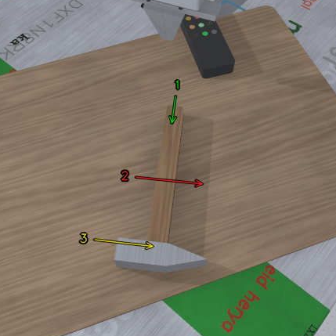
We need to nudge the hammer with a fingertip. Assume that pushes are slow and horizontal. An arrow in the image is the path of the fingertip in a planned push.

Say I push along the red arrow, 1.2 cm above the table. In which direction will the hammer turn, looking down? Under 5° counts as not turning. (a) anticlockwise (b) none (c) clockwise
c
